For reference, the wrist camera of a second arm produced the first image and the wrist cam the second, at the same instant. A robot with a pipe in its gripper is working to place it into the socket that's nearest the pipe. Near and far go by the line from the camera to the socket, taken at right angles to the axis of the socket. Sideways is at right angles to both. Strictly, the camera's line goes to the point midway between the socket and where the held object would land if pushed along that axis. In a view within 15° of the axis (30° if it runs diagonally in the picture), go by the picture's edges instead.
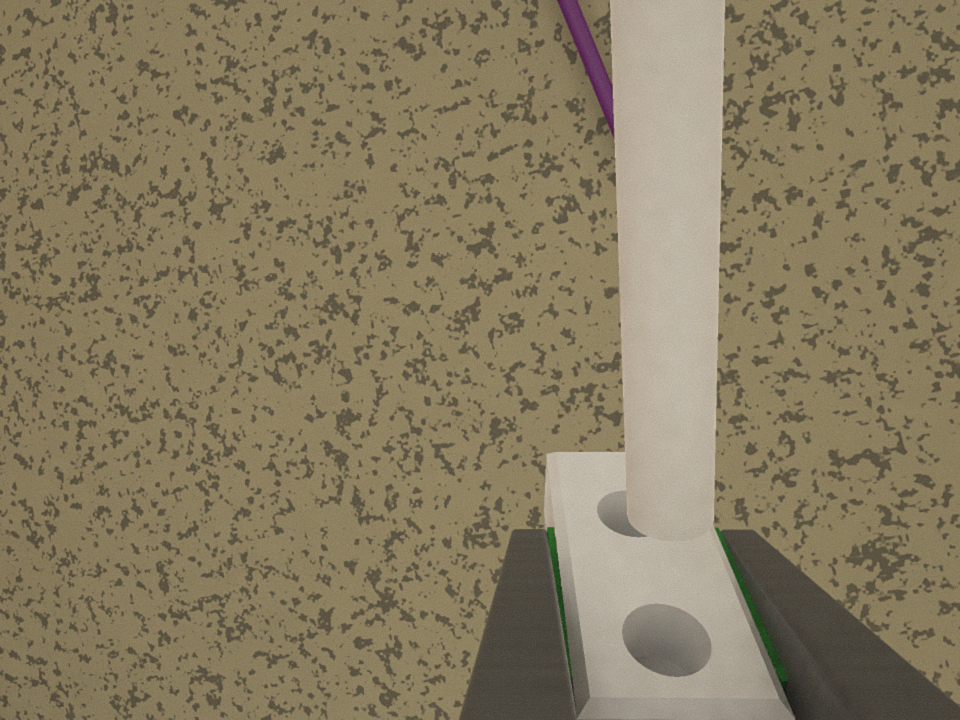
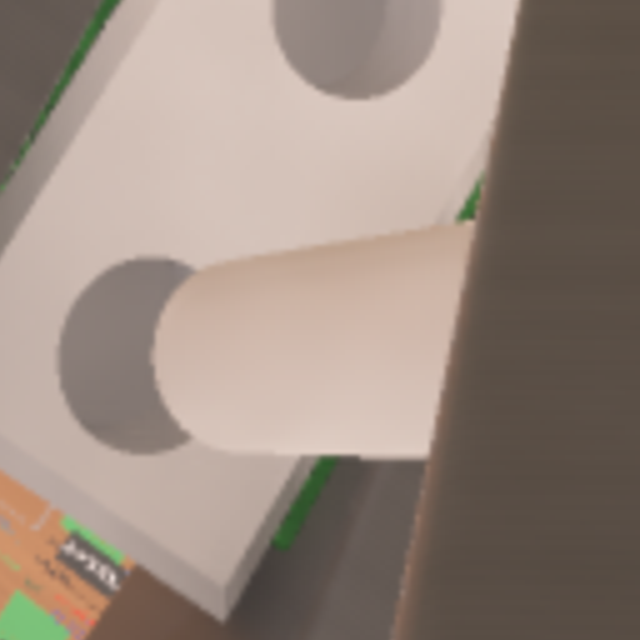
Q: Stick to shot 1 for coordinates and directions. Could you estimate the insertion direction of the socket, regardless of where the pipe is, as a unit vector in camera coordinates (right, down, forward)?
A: [0.01, 0.88, 0.47]
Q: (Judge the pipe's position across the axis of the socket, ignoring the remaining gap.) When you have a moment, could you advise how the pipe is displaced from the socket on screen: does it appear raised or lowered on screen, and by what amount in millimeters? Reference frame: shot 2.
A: Raised, 2 mm
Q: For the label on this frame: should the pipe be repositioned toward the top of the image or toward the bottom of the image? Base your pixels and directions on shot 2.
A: Bottom
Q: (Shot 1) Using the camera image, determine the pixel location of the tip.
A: x=669, y=515
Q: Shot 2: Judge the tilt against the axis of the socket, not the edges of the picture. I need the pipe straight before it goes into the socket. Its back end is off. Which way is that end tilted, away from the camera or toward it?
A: Toward the camera.
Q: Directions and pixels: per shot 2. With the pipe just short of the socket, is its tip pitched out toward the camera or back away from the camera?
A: Back away from the camera
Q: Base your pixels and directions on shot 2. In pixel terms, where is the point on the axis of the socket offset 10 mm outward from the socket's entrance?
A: x=192, y=379
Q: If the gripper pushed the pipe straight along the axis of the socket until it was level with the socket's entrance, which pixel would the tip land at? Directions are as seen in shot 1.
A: x=652, y=623
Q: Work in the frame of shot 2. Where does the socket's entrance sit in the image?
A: x=148, y=355
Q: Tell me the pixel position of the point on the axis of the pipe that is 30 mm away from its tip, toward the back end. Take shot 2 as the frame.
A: x=410, y=343
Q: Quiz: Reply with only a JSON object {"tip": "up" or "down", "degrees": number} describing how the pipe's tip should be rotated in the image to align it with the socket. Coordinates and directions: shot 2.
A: {"tip": "up", "degrees": 8}
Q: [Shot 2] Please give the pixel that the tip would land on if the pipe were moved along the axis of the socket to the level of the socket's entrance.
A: x=152, y=310
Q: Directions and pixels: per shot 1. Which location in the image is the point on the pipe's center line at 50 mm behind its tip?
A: x=666, y=73
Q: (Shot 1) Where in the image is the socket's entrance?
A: x=666, y=638
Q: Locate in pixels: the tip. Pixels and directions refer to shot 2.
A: x=240, y=355
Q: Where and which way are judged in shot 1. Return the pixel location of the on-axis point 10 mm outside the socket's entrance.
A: x=675, y=583
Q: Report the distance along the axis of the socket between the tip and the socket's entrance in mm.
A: 19 mm
